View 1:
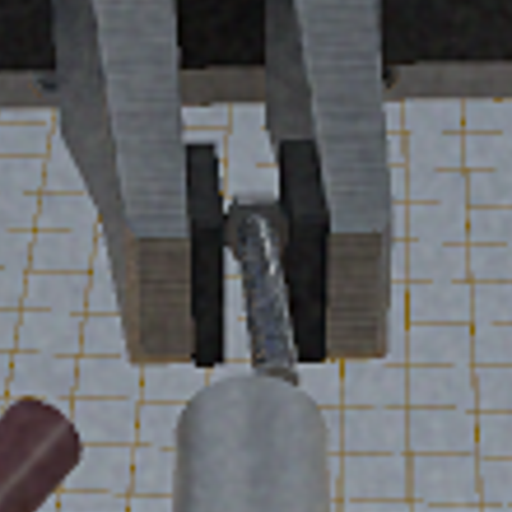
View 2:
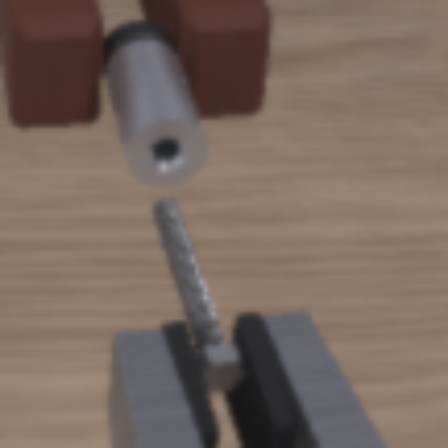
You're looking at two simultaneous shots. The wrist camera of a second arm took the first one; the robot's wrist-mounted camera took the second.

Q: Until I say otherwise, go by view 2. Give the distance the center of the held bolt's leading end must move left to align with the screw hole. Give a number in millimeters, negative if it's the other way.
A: -1.9
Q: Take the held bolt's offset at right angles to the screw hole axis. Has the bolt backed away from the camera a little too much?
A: Yes
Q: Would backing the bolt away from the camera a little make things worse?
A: Yes
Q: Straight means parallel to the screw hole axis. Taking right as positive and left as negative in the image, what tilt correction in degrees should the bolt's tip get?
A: 2°
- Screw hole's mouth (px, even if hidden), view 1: (251, 439)
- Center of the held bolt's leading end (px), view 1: (277, 384)
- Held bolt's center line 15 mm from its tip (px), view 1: (263, 281)
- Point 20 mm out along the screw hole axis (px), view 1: (251, 274)
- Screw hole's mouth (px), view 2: (167, 154)
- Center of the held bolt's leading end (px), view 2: (164, 206)
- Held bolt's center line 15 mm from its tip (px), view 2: (196, 303)
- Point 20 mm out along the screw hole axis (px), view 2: (201, 266)
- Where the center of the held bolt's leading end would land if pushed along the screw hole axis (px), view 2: (152, 163)
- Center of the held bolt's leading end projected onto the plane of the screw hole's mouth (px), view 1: (278, 455)
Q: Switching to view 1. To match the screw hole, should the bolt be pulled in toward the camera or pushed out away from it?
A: Pulled in
